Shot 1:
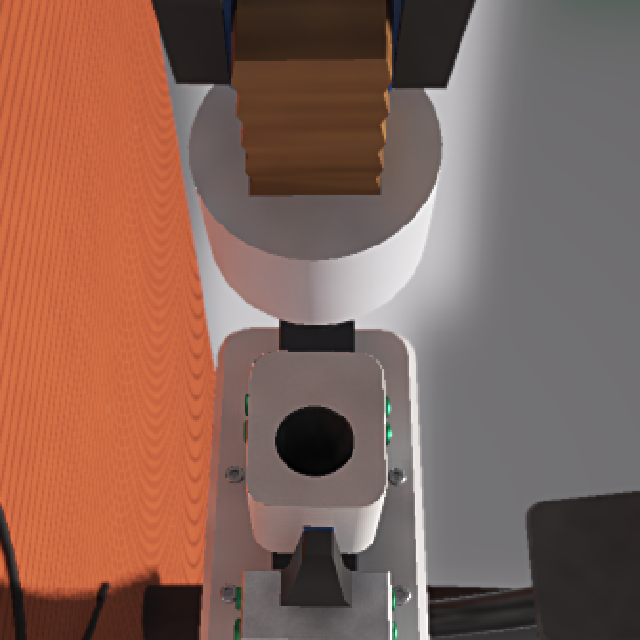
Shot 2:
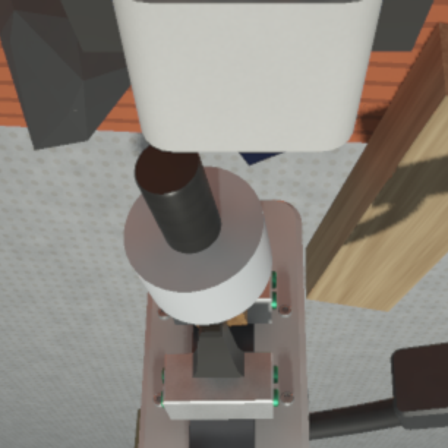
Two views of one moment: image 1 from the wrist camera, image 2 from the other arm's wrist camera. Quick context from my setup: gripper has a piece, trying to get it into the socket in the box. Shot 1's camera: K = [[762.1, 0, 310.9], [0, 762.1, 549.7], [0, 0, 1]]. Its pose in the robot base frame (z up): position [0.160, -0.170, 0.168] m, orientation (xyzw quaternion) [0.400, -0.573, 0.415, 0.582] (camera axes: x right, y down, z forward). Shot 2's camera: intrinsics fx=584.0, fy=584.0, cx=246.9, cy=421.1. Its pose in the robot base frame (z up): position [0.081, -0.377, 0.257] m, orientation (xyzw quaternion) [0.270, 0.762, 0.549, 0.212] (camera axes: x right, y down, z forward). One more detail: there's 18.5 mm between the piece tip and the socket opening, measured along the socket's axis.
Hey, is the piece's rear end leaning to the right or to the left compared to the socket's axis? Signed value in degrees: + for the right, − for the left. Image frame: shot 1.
-2
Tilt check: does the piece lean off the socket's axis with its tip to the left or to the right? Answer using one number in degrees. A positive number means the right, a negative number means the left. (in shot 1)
2
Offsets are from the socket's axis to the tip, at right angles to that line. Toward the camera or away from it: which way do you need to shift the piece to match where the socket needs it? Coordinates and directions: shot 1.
Toward
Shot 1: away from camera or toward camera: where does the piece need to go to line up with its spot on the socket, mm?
toward camera, 19 mm
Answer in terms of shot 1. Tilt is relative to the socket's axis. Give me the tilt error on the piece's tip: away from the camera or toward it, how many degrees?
Away from the camera, 9°
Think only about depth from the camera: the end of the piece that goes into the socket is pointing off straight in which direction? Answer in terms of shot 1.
Away from the camera
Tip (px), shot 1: (319, 296)
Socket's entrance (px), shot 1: (314, 440)
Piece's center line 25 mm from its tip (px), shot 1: (316, 208)
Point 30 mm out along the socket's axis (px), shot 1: (318, 349)
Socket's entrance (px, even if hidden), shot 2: (266, 85)
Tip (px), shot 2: (166, 165)
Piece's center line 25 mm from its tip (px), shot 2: (196, 236)
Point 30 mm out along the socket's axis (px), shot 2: (262, 202)
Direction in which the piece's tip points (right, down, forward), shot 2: [-0.16, -0.26, -0.95]
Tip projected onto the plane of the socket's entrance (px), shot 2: (151, 87)
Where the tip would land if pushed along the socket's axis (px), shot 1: (317, 356)
